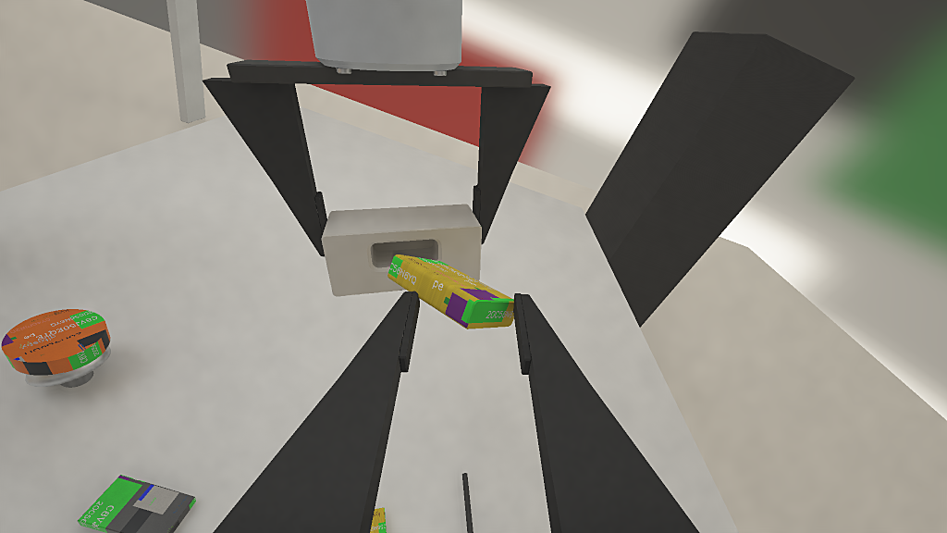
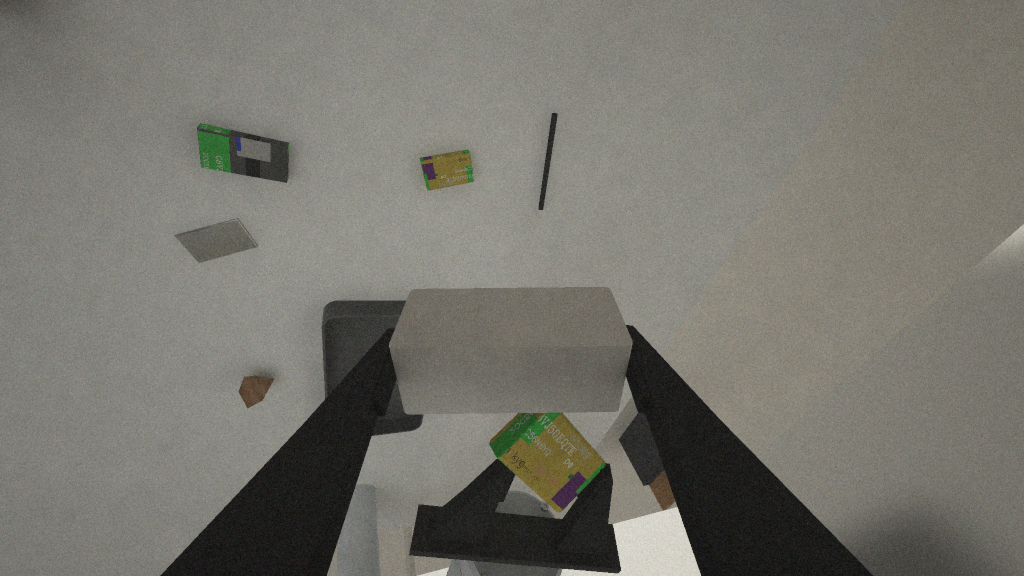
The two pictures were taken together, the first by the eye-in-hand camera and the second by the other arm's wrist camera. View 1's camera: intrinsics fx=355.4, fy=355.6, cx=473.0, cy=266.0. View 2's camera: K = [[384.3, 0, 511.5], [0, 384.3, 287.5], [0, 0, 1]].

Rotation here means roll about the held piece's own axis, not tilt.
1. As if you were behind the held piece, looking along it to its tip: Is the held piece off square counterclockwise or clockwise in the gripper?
Clockwise

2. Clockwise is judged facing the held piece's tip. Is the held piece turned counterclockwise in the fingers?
Yes

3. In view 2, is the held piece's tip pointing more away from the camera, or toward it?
Toward

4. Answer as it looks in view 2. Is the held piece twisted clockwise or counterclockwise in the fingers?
Counterclockwise

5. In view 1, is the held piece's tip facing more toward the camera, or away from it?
Away
